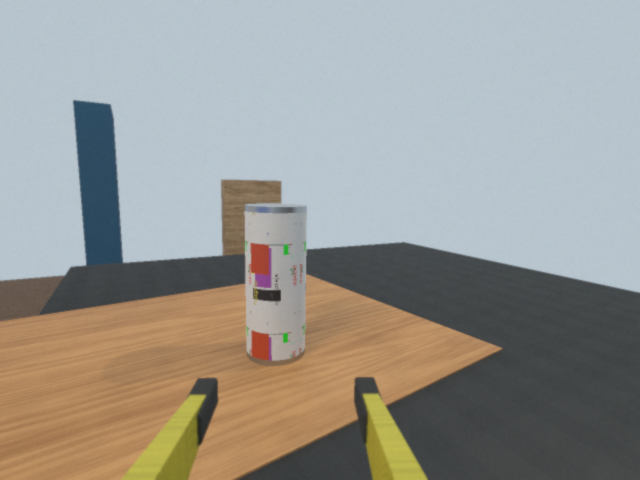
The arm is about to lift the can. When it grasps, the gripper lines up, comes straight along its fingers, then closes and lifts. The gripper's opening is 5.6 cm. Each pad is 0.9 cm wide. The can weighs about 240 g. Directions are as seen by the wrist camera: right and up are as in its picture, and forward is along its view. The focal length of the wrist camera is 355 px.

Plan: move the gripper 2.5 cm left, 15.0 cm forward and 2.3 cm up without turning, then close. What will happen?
It slips out as the fingers close.

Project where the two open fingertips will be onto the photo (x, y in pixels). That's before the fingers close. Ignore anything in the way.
[240, 285] and [307, 286]

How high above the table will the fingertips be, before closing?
6.7 cm

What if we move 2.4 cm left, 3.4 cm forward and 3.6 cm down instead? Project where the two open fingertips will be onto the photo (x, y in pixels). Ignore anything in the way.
[189, 434] and [300, 432]

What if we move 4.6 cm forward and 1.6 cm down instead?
[243, 383] and [346, 382]

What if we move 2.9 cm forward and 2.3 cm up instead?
[235, 319] and [348, 319]

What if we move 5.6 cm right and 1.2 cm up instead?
[354, 362] and [488, 361]
